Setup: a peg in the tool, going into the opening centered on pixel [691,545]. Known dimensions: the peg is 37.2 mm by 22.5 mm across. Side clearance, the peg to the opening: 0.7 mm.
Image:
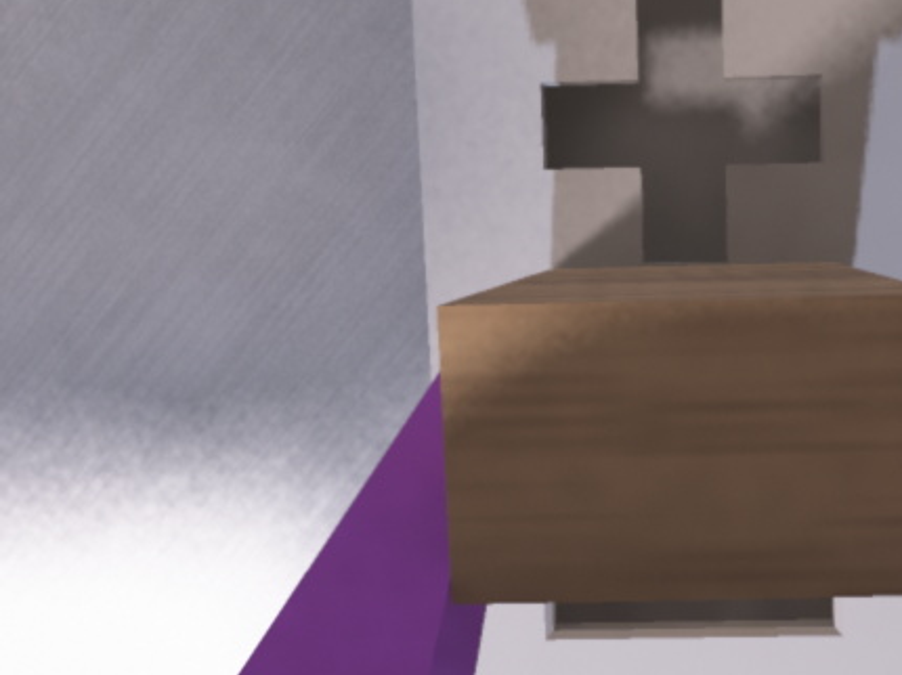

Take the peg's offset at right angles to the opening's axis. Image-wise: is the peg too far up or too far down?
Too far up
